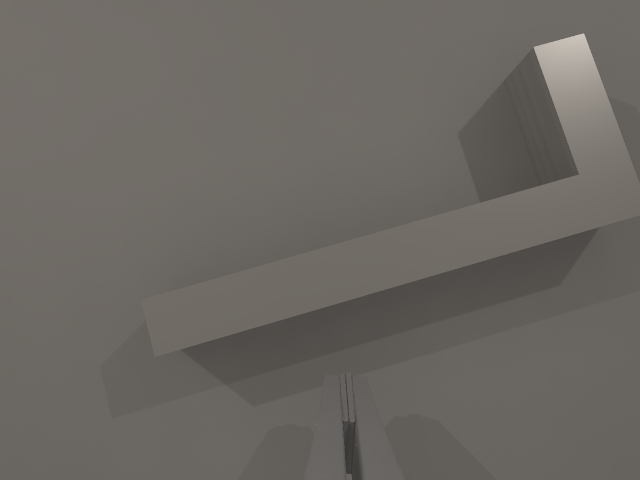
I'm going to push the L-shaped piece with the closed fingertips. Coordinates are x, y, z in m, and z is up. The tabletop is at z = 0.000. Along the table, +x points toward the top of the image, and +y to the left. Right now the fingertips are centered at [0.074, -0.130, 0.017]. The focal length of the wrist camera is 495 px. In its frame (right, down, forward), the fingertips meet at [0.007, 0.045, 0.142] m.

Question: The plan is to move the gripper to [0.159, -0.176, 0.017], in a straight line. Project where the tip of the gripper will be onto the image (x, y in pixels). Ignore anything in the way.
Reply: [490, 112]

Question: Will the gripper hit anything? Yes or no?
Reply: Yes
